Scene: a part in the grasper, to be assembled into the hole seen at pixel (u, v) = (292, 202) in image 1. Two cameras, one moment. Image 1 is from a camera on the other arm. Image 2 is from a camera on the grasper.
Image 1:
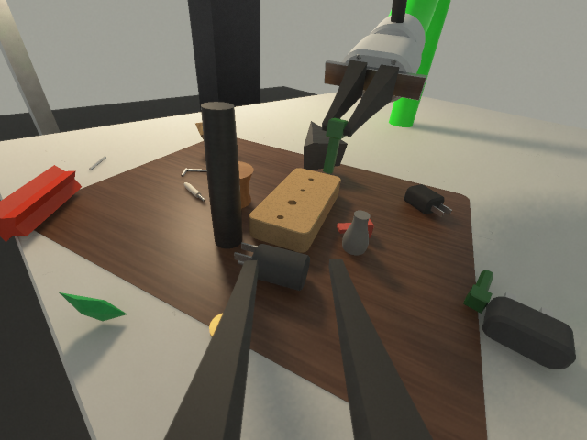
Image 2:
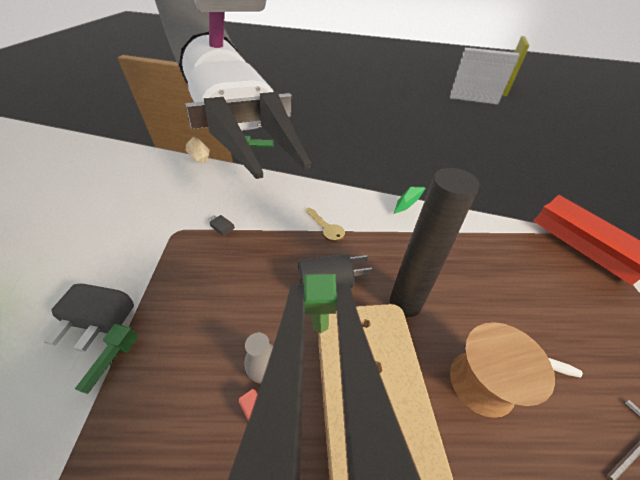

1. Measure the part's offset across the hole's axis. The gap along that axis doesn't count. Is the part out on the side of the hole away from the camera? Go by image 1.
No
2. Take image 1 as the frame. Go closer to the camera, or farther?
Farther.
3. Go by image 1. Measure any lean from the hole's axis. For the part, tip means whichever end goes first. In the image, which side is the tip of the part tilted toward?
Left
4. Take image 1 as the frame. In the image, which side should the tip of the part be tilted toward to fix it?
Right
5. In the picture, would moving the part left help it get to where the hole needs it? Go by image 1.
Yes
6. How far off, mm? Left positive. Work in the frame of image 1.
-29 mm
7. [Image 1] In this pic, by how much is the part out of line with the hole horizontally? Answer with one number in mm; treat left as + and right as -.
-29 mm
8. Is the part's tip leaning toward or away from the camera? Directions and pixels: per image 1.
It's leaning toward the camera.
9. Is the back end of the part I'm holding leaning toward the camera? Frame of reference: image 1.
No.
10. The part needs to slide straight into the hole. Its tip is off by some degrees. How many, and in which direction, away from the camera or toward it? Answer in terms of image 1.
6 degrees, toward the camera.
